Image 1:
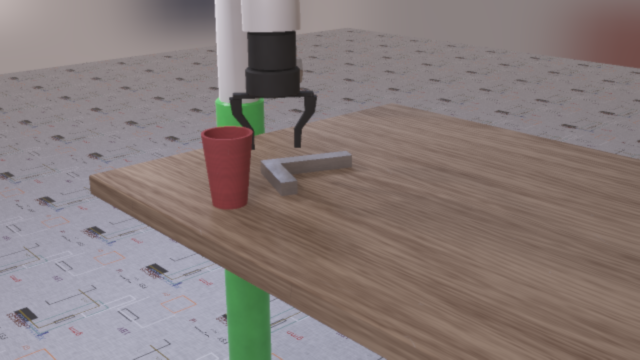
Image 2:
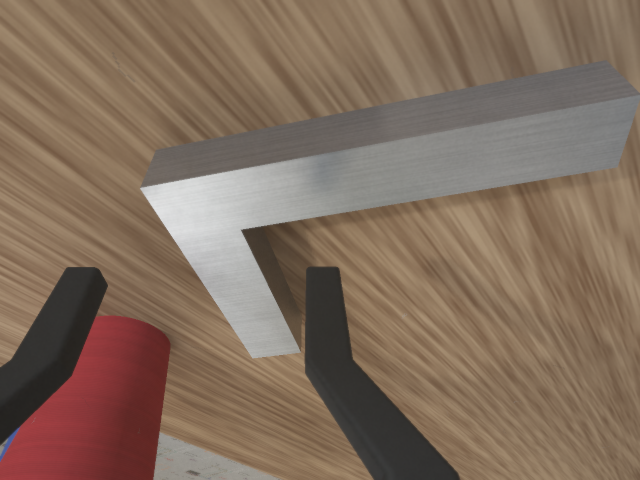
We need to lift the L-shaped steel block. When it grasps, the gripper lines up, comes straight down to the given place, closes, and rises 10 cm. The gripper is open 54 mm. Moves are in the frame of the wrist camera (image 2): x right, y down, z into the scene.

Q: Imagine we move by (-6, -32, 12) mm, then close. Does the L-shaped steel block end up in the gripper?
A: No

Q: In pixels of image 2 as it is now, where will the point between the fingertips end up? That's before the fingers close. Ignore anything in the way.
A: (194, 167)

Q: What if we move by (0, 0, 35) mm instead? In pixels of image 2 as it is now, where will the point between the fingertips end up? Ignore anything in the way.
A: (231, 270)

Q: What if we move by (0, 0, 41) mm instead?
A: (234, 267)

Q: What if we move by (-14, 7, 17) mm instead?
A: (172, 295)

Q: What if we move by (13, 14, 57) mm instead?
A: (275, 300)
